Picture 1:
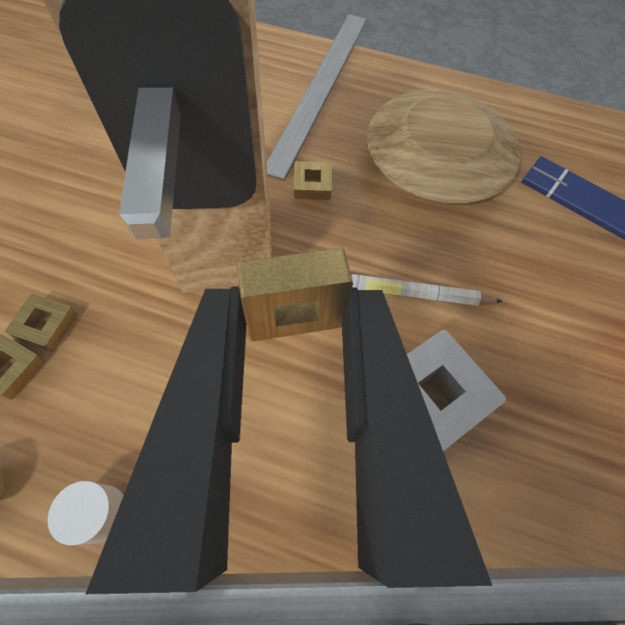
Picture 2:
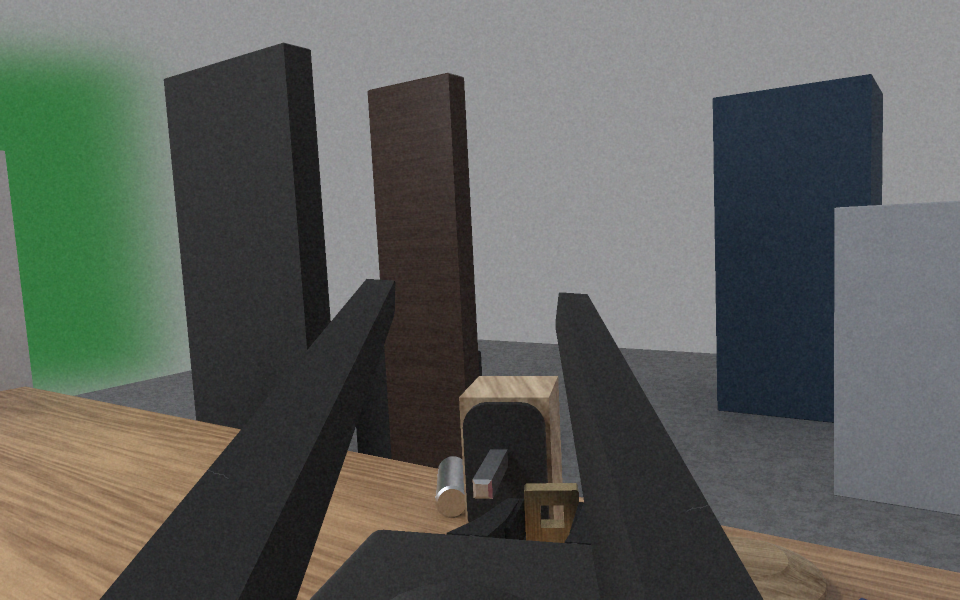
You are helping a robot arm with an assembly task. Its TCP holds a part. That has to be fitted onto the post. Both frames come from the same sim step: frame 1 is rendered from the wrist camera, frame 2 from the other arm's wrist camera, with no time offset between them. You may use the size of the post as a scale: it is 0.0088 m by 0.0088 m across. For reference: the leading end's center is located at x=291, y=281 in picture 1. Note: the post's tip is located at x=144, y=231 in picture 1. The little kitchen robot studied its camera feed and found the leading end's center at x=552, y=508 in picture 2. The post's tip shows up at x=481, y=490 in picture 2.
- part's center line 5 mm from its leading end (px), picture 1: x=295, y=301
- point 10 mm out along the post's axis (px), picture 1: x=140, y=269
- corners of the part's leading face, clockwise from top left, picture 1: x=235, y=261, x=344, y=246, x=335, y=297, x=246, y=310
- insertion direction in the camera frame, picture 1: [-0.07, -0.90, 0.44]
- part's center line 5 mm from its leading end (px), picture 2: x=552, y=513
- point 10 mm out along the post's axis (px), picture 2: x=477, y=499
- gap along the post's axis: 0.014 m
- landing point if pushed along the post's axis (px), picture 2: x=555, y=495
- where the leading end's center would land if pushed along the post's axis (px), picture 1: x=288, y=229

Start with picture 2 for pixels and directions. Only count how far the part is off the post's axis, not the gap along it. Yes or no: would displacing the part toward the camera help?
No

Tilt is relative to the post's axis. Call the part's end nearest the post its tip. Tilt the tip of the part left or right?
Right

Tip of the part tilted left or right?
Left
